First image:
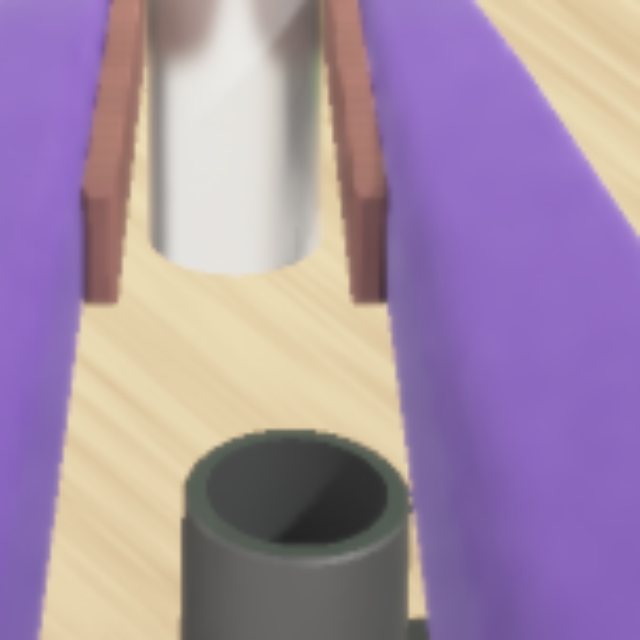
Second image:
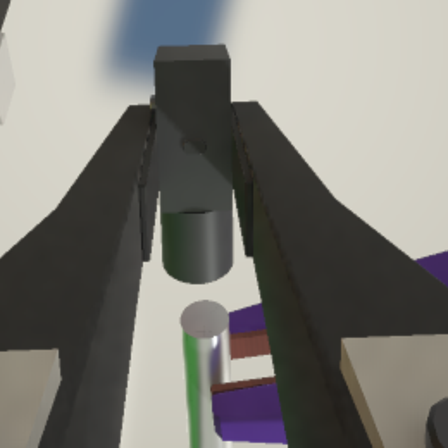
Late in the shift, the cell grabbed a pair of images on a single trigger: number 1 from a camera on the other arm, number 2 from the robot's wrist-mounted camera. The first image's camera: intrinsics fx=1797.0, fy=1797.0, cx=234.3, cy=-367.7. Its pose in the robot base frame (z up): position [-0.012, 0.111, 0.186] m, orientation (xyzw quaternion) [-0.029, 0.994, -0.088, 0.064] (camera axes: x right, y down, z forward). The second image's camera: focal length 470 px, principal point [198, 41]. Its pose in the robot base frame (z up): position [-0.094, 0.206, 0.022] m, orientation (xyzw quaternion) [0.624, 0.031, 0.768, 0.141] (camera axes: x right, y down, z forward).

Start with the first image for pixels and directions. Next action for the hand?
Shift the held workpiece 4.2 mm left and 0.9 mm to the near side. Then push it straight on.
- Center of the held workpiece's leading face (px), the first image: [297, 489]
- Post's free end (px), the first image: [235, 232]
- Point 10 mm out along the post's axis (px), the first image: [235, 372]
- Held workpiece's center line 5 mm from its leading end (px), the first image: [295, 558]
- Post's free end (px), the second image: [204, 318]
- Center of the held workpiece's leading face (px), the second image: [198, 260]
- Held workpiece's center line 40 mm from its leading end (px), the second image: [192, 84]
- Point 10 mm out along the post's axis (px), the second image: [202, 282]
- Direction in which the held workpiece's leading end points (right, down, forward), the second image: [0.03, 0.98, 0.19]
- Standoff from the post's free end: 19.1 mm
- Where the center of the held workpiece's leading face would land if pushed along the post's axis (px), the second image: [201, 333]
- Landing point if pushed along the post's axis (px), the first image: [298, 225]
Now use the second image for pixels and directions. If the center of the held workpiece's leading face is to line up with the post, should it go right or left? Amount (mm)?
Right, 0.8 mm
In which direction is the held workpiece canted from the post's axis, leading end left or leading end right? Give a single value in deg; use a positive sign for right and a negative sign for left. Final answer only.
-1
